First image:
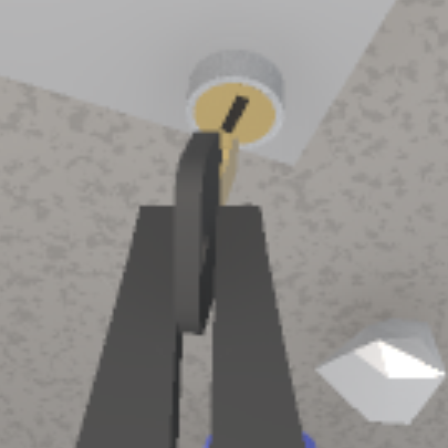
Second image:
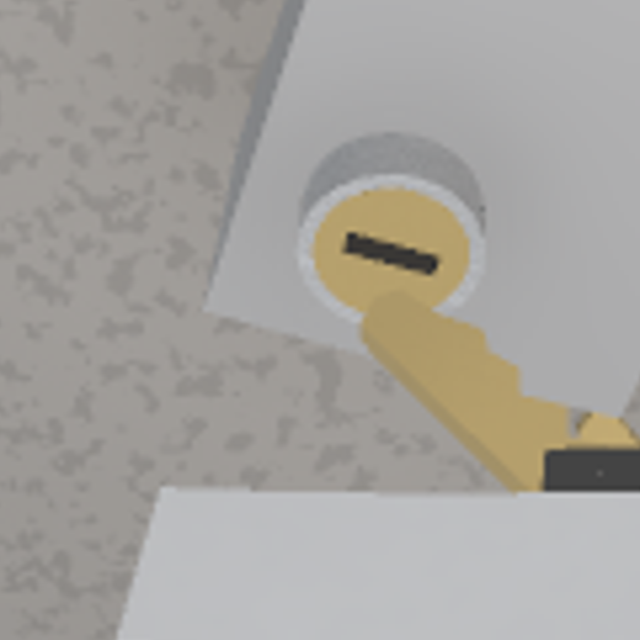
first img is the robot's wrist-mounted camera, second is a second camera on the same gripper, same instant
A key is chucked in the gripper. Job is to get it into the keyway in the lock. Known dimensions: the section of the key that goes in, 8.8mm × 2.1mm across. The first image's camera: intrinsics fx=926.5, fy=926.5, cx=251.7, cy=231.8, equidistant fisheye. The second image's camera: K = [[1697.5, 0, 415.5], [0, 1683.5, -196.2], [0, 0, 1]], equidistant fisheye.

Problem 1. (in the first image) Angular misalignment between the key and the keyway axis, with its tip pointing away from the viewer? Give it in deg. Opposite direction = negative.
+29

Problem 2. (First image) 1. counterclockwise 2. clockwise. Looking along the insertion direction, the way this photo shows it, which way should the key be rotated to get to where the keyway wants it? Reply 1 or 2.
2

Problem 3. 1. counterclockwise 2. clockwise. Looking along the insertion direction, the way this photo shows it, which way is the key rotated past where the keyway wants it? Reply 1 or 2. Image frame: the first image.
1

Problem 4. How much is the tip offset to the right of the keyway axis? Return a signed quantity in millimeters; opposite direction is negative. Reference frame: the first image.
0.0

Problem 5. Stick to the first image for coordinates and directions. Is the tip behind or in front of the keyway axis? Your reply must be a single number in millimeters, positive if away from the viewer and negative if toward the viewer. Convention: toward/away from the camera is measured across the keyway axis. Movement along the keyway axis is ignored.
0.0

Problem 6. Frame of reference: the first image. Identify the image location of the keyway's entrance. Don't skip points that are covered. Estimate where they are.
(234, 114)

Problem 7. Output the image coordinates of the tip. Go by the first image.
(232, 145)

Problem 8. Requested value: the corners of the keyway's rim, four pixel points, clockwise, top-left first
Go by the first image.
(237, 94), (250, 99), (231, 133), (219, 129)

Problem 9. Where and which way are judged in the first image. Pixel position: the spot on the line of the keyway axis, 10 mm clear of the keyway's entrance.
(231, 152)

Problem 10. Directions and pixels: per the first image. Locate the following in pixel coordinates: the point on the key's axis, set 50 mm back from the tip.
(194, 243)

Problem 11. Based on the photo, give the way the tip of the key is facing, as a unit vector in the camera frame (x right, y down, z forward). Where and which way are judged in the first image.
[0.07, -0.33, 0.94]

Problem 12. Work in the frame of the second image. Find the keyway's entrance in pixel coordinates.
(391, 254)

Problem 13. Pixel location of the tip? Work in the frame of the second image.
(389, 302)

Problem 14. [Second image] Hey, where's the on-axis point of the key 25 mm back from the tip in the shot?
(536, 439)

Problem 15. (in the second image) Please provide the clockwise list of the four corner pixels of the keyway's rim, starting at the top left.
(348, 231), (441, 256), (433, 276), (341, 251)

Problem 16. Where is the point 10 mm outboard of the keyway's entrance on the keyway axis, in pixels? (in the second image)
(388, 314)

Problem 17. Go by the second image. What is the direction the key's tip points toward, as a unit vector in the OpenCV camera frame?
[-0.47, -0.20, 0.86]

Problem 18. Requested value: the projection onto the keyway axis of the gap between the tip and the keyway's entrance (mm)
8.1 mm

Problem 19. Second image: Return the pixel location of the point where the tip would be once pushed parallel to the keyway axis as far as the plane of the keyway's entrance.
(391, 254)

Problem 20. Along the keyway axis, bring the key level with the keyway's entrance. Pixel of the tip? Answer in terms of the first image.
(234, 114)
